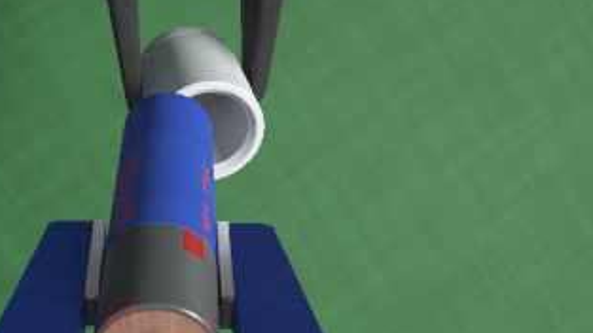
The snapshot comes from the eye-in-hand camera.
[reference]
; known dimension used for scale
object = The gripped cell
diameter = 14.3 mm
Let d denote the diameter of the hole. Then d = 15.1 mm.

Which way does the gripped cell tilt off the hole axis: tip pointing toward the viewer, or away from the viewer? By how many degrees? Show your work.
Tip at (168, 130)
30 mm back along its center line: (161, 244)
If it were straight, that would be at (198, 243)
The difference has a component of 8.3 px toward the viewer
At about 5.99 px/mm, that's 8.3 / 5.99 = 1.4 mm
Its rear end leans asin(1.4 / 30) = 3° that way, so its tip points away from the viewer
Final answer: Away, 3 degrees
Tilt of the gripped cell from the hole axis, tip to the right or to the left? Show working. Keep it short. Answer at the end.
Tip at (168, 130)
30 mm back along its center line: (161, 244)
If it were straight, that would be at (198, 243)
The difference has a component of 35.5 px to the left
At about 7.6 px/mm, that's 35.5 / 7.6 = 4.7 mm
Its rear end leans asin(4.7 / 30) = 9° that way, so its tip points to the right
Final answer: Right
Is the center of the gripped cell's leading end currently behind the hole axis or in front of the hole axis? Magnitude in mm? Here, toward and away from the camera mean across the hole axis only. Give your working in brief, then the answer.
Tip at (168, 130), hole at (207, 134)
Gap along the axis ≈ 8.6 mm
Pushed straight in, it lands at (161, 105)
Its miss has a component of 41.2 px toward the viewer
Scale that way ≈ 4.97 px/mm
Offset = 41.2 / 4.97 = 8.3 mm
Final answer: In front, 8.3 mm
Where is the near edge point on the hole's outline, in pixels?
(197, 98)
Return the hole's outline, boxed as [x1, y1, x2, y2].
[165, 95, 249, 170]
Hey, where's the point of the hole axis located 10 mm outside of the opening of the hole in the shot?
(218, 164)
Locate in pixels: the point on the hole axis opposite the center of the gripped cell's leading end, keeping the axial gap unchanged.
(216, 159)
